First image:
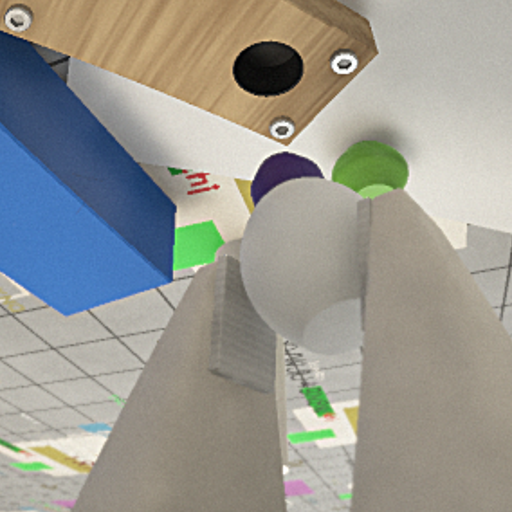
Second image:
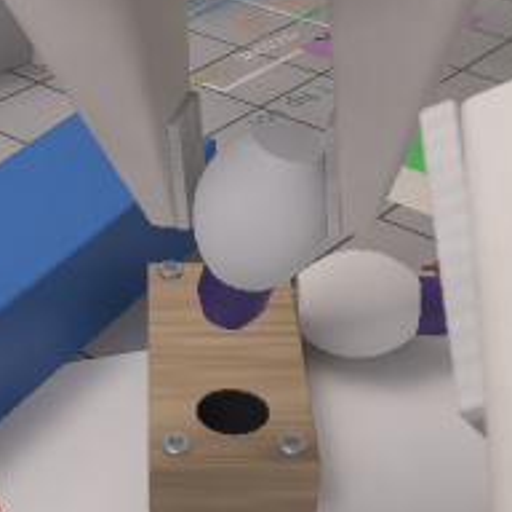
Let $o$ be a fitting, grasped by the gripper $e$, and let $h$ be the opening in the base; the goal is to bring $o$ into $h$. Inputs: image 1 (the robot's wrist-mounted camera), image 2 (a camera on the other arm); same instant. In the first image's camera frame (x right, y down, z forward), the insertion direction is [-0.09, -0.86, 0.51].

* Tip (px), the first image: [281, 171]
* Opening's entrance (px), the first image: [268, 69]
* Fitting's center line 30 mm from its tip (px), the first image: [327, 285]
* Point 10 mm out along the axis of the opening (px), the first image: [270, 98]
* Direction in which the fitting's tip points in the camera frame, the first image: [-0.28, -0.74, 0.61]
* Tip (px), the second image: [225, 314]
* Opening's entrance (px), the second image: [232, 411]
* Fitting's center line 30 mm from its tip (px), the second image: [272, 184]
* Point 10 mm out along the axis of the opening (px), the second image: [234, 372]
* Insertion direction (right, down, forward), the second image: [0.01, 0.78, 0.62]
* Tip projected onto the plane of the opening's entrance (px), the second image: [219, 422]
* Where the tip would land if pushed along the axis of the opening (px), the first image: [274, 85]
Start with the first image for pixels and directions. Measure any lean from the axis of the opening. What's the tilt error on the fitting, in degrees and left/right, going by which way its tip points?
11° left
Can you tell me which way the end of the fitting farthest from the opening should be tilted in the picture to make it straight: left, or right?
Left
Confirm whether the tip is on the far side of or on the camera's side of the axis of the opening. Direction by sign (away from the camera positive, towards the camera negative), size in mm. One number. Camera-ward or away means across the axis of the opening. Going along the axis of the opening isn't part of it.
4.4
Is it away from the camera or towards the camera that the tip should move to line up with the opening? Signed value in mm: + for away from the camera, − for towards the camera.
-4.4
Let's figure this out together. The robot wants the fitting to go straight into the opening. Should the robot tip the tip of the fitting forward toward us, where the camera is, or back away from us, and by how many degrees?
Forward toward us, 9 degrees.
